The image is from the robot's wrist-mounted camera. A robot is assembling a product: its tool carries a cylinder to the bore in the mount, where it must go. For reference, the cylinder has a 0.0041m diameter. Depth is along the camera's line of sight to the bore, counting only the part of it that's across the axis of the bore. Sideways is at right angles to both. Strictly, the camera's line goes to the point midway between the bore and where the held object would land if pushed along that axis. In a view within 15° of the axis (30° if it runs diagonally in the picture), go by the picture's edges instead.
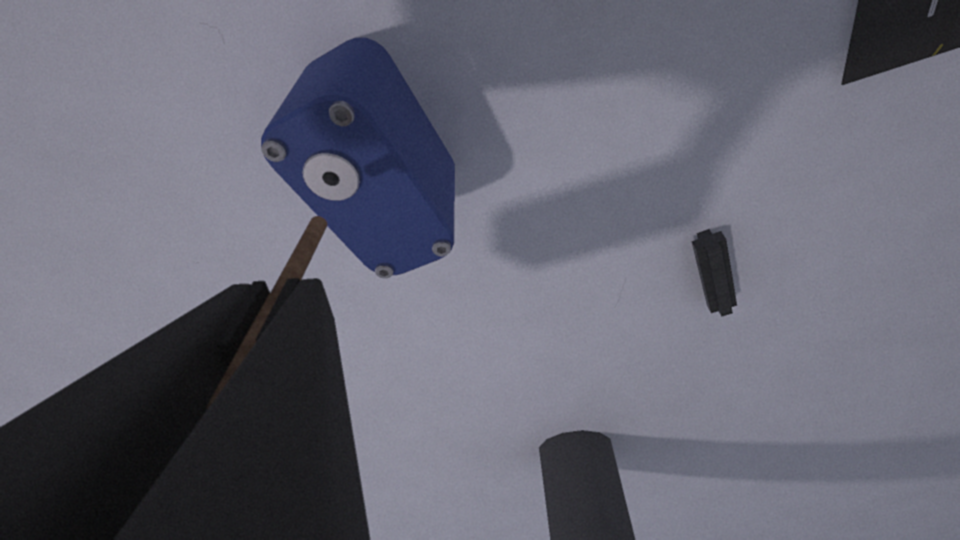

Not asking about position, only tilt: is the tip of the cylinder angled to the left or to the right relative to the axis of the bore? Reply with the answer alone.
right
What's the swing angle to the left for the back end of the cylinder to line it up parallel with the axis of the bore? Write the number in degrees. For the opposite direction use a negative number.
-4.0
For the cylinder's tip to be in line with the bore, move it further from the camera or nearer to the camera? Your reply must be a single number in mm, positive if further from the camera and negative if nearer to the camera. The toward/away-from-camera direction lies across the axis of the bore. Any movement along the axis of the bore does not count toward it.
-1
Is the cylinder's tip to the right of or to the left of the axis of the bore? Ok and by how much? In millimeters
right, 1 mm
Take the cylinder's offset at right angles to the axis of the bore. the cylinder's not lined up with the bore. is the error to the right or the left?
to the right
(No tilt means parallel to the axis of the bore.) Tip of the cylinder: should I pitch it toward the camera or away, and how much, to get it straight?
Toward, 7.9°
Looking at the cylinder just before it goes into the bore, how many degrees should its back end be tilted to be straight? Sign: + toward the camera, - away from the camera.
-7.9°
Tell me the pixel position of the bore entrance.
(330, 178)
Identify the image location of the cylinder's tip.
(319, 222)
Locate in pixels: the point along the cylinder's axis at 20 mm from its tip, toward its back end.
(294, 269)
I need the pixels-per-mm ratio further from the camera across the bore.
3.0
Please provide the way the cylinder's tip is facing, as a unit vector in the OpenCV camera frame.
[-0.04, -0.58, 0.81]
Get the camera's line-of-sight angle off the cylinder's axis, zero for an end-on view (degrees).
33.7 degrees
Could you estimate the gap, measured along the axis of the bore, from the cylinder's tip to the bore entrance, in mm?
18 mm
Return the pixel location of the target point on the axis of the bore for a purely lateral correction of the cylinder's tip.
(315, 219)
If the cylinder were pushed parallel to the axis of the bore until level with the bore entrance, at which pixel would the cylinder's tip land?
(334, 181)
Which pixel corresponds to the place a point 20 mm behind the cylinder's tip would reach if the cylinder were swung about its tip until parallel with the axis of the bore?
(298, 280)
